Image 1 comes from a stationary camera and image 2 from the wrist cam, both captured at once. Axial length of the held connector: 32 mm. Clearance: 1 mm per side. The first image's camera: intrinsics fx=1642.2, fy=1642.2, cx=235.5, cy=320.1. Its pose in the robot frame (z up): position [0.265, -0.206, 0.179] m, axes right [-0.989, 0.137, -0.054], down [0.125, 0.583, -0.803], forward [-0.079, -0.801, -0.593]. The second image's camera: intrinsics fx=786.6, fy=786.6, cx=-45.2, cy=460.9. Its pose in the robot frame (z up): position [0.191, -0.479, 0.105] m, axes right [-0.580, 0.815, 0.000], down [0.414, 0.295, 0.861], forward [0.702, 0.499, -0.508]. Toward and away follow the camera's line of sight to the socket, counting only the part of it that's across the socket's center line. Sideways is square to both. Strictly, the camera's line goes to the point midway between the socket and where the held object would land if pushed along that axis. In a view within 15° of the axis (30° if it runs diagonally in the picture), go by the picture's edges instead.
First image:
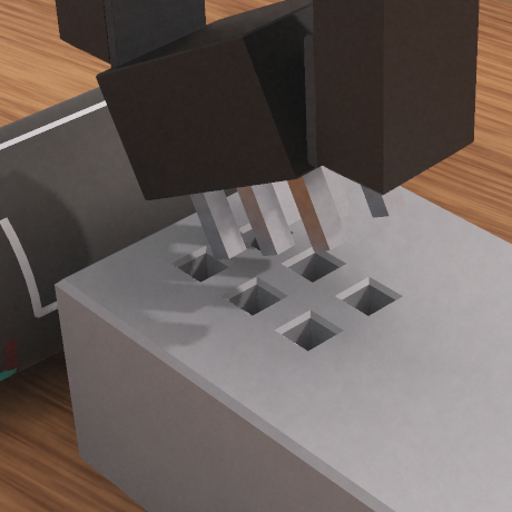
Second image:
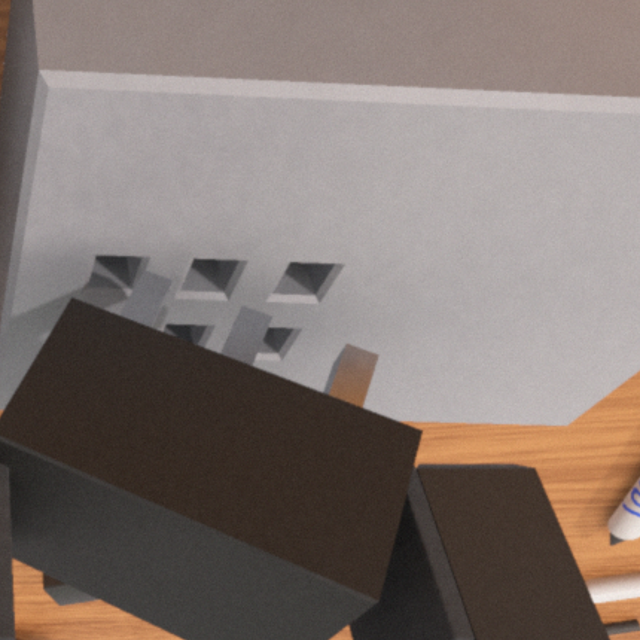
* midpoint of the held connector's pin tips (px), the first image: [308, 233]
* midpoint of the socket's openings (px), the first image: [284, 279]
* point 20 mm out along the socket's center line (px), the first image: [279, 165]
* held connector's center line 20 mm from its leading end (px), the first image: [259, 107]
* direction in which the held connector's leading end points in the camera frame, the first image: [0.36, 0.90, 0.24]
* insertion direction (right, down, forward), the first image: [0.05, 0.80, 0.59]
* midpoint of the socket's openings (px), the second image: [195, 312]
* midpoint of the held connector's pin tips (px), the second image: [236, 353]
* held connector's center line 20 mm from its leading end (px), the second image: [182, 478]
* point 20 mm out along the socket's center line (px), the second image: [221, 441]
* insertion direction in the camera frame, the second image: [0.00, -0.86, 0.51]
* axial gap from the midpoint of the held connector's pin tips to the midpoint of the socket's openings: 8.6 mm
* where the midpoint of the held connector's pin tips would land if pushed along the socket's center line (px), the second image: [224, 301]
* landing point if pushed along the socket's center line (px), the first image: [309, 281]

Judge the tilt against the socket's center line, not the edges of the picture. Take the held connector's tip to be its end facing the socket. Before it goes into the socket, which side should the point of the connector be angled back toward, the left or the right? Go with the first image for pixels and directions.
It should be angled back toward the left.

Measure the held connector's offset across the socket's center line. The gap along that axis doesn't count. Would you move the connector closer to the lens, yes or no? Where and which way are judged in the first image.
No

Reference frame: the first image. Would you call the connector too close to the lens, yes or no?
Yes

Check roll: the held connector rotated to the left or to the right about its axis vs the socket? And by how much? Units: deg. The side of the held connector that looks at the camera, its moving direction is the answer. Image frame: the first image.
2.8° right

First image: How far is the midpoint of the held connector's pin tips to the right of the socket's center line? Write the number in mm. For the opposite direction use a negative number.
3.8

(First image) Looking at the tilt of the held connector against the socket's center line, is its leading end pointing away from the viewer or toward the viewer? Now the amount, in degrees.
21.2° toward
